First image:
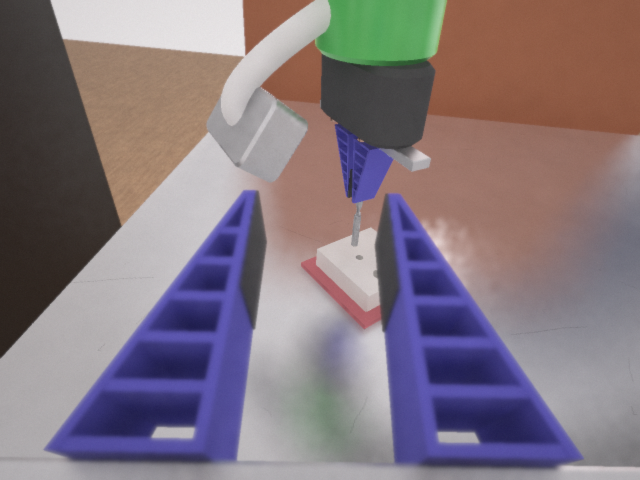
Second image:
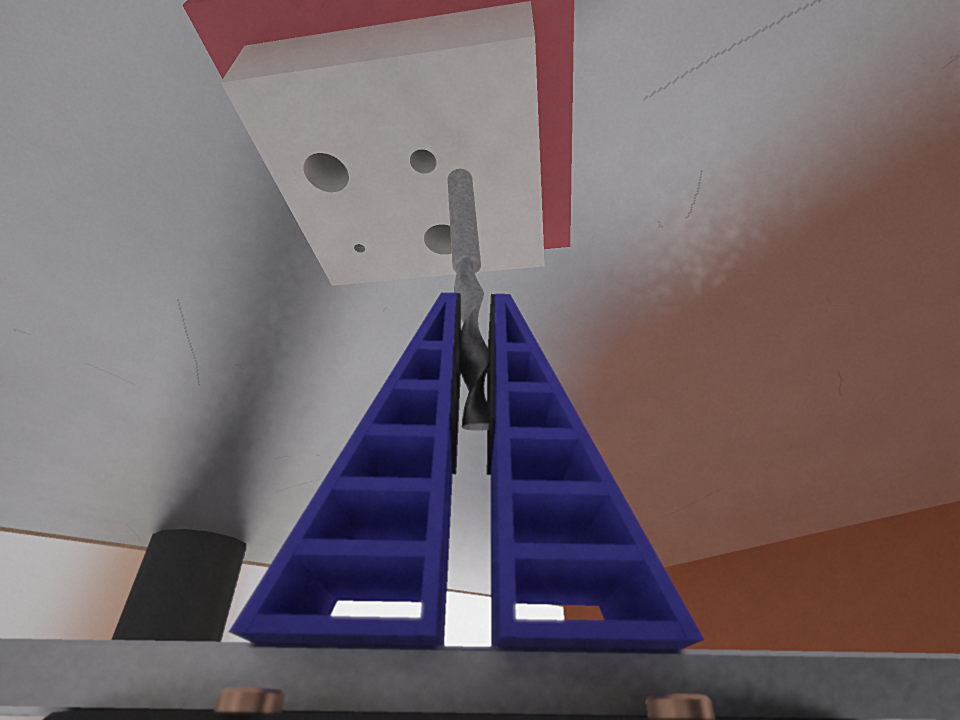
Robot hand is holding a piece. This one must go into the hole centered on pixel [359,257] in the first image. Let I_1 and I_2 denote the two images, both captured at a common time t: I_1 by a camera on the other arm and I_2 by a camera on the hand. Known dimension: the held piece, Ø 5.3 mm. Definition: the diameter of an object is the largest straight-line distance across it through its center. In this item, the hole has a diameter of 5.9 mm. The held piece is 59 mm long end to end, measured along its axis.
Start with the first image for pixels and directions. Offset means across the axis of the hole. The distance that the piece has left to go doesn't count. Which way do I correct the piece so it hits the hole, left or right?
right
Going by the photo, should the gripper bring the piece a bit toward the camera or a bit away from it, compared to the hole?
A bit toward the camera, 6 mm.
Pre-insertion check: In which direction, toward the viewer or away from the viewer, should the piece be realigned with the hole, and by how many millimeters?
Toward the viewer, 6 mm
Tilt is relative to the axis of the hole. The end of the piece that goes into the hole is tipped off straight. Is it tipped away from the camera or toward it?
toward
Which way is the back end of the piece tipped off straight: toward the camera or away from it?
The back end is tipped away from the camera.
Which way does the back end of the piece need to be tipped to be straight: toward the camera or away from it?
The back end needs to be tipped toward the camera.
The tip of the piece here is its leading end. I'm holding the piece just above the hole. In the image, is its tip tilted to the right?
Yes
